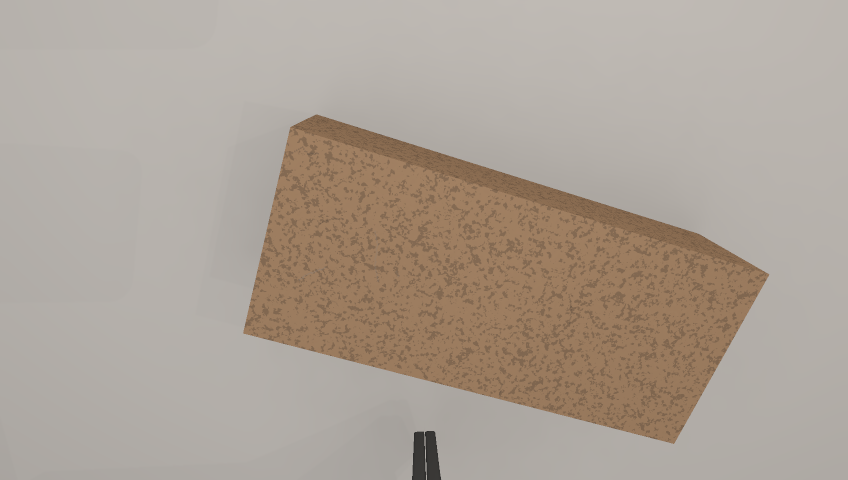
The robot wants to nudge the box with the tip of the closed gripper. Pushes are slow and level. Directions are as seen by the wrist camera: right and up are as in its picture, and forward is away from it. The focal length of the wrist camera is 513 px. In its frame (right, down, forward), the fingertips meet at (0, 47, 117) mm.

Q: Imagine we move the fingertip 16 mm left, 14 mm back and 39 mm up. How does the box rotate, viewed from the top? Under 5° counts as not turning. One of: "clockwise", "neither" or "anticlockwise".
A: clockwise

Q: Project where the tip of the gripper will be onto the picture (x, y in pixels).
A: (347, 279)

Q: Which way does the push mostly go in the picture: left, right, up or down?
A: up

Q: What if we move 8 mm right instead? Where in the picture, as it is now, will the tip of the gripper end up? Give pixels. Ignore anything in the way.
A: (458, 445)
